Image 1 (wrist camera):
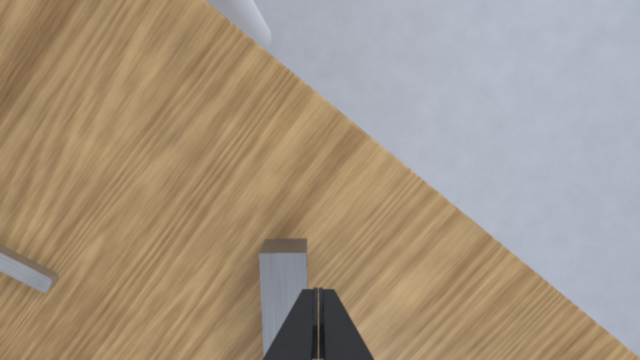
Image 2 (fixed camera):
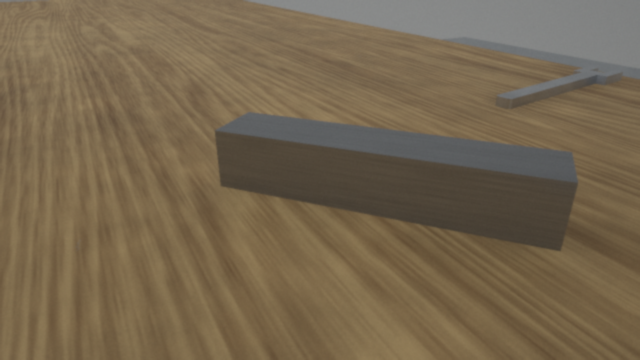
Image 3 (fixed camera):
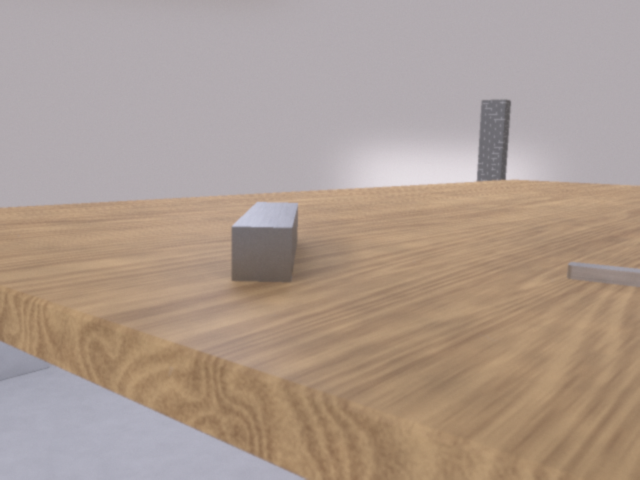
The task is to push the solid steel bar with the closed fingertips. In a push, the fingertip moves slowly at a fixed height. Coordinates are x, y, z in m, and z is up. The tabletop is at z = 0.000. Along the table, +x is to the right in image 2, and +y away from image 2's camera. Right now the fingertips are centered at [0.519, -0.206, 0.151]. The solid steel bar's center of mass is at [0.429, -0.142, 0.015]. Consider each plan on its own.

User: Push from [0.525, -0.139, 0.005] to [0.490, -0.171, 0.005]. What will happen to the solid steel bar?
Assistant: It slides, and turns clockwise by about 15° (seen from above).

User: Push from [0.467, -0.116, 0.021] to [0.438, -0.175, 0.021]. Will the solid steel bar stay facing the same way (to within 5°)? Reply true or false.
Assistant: false

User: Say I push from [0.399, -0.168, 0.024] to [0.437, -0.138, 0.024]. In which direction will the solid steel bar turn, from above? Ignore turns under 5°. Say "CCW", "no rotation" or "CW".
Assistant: no rotation

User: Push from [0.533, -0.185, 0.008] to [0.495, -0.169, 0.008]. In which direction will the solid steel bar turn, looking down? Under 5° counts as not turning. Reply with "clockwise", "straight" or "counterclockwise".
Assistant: straight

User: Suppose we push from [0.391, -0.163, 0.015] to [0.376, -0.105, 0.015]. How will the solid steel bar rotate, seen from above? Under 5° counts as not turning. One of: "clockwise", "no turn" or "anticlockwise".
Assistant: clockwise
